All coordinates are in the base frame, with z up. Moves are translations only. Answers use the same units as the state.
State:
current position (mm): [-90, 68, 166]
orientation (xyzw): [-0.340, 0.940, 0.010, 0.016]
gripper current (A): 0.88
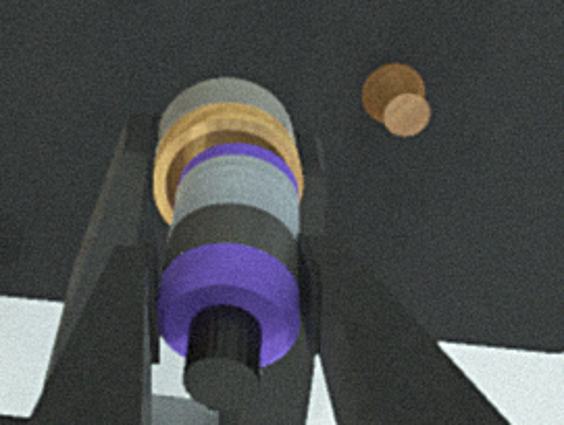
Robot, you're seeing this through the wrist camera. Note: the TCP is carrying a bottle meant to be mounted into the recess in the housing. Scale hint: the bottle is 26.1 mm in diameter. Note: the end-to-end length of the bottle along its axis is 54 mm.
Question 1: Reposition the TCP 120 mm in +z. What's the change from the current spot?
[0, 0, 120]
